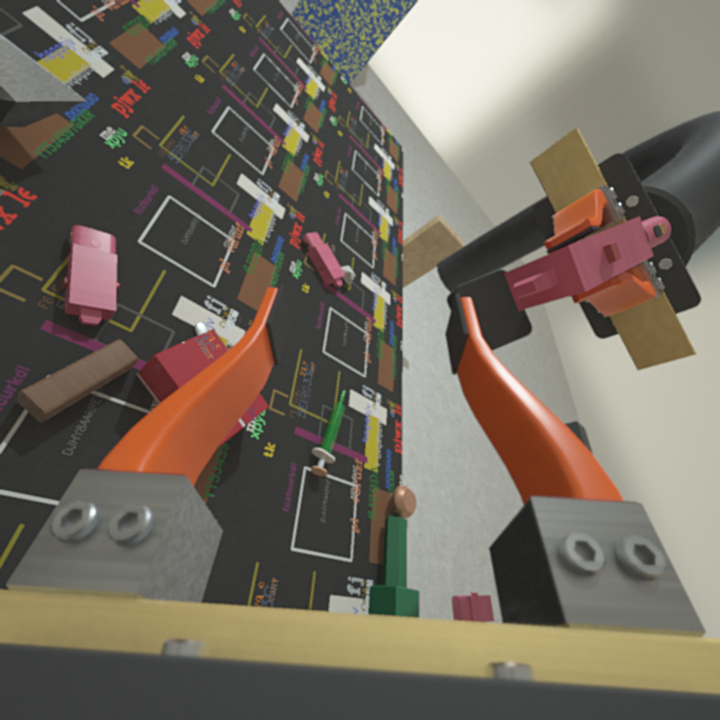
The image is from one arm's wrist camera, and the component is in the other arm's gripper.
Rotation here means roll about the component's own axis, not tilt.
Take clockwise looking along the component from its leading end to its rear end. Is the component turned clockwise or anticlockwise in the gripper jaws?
Clockwise
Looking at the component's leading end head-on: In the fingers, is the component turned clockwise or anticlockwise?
Clockwise
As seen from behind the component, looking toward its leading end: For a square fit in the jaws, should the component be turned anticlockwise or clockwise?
Clockwise
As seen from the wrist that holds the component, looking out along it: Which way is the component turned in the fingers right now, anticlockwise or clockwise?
Anticlockwise
